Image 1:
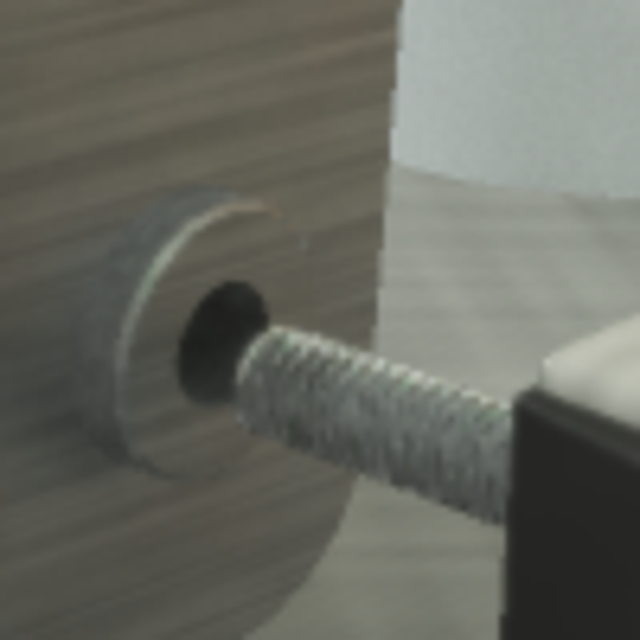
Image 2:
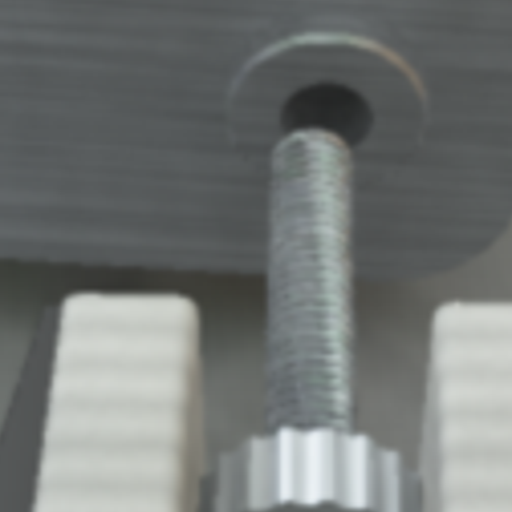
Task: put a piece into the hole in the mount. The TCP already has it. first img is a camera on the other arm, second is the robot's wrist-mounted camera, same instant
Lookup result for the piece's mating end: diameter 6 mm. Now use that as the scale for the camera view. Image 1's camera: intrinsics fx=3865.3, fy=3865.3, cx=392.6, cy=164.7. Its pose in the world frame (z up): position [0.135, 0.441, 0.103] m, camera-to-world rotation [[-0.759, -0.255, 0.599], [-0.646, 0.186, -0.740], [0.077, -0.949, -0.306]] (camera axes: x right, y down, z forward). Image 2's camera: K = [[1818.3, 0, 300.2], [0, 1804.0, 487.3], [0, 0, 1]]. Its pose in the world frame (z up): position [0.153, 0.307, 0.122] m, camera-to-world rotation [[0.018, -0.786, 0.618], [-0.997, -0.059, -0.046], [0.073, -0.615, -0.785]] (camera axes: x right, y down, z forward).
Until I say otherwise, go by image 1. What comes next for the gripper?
Move the piece 0.8 mm toward the top of the picture and 0.8 mm to the far side. Then push it straight in.
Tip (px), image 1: (268, 378)
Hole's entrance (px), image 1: (222, 344)
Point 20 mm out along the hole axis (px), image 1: (523, 460)
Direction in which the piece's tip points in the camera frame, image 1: [-0.77, -0.24, 0.59]
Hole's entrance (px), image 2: (326, 119)
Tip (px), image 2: (311, 158)
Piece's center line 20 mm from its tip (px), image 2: (311, 357)
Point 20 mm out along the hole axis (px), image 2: (324, 311)
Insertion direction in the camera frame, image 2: [0.02, -0.79, 0.62]
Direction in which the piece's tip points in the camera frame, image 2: [0.01, -0.78, 0.62]
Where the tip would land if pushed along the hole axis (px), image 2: (312, 121)
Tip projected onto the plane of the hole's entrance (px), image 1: (208, 354)
